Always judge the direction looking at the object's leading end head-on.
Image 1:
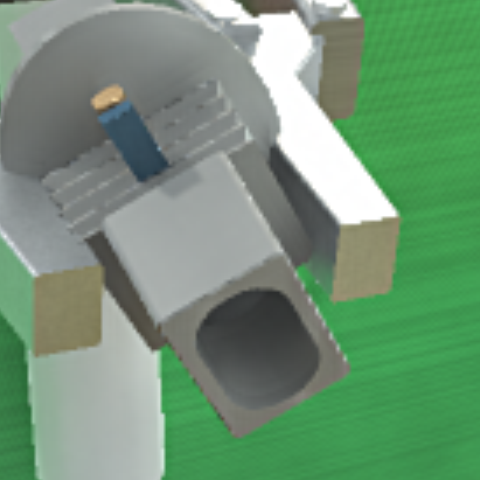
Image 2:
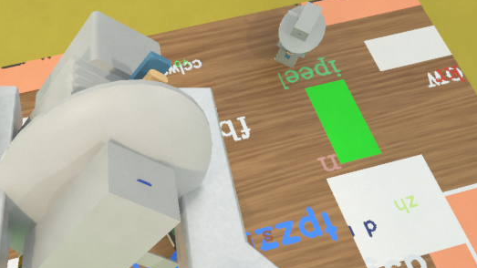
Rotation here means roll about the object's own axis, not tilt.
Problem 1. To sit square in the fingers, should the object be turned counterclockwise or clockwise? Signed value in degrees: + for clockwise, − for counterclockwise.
30.5
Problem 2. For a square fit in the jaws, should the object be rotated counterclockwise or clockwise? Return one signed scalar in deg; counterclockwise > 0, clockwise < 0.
-30.5
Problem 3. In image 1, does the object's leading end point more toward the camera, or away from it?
Toward
